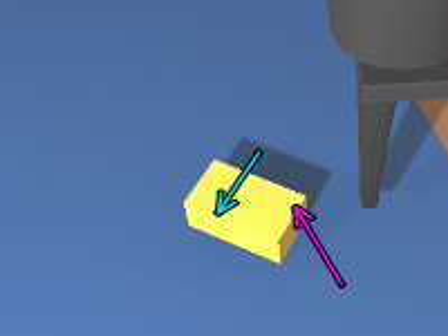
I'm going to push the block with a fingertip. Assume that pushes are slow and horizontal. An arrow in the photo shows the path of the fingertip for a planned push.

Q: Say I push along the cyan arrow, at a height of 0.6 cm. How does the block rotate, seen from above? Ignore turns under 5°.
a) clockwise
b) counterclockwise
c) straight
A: b
